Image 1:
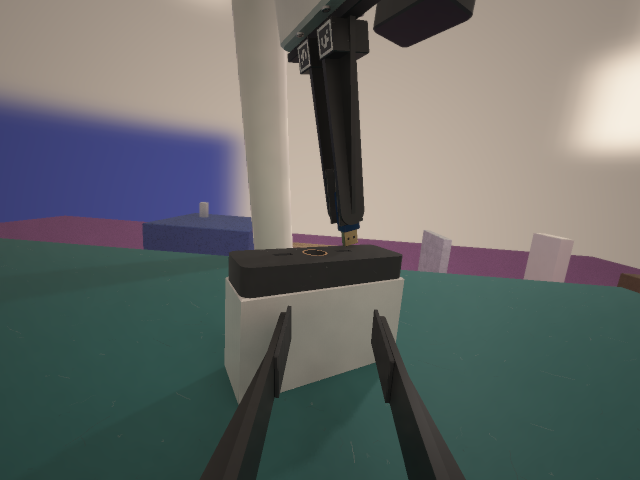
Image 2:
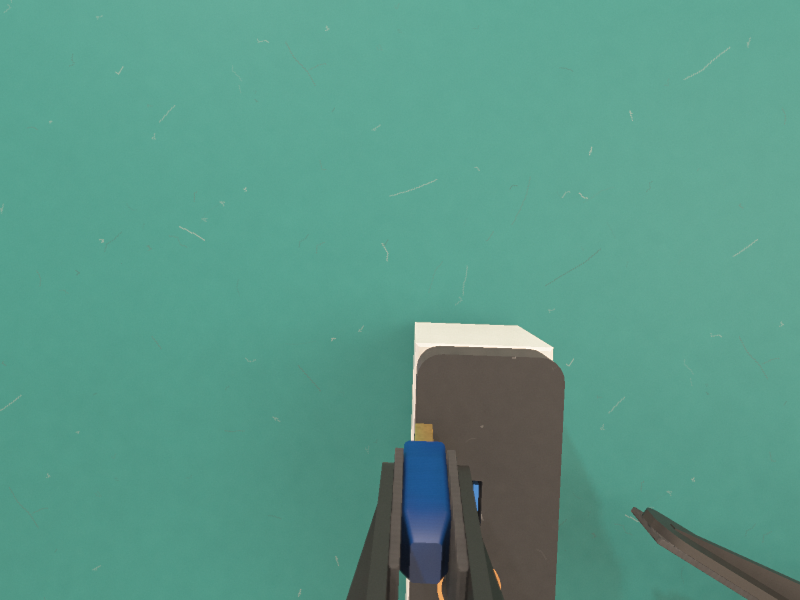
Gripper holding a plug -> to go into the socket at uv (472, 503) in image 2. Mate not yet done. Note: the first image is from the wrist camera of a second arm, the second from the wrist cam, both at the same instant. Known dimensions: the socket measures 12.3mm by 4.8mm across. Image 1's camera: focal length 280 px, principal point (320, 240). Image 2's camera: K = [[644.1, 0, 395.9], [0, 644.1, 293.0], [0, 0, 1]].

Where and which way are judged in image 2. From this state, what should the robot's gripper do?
Swing the plug's back end 2° to the right and 12° nearer to the camera, pivoting on its tip. Move the plug 10.3 mm to the right and 18.2 mm further from the camera. Then slide it straight in.
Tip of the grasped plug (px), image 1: (350, 244)
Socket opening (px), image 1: (343, 250)
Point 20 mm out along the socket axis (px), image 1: (345, 223)
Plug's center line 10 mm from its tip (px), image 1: (349, 232)
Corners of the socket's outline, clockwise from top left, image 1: (334, 250), (348, 249), (352, 251), (337, 252)
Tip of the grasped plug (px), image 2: (422, 444)
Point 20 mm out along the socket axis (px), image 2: (480, 535)
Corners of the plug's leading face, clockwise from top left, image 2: (415, 422), (432, 423), (430, 464), (413, 464)
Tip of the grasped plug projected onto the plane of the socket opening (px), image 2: (422, 442)
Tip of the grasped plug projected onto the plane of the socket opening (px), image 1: (350, 245)
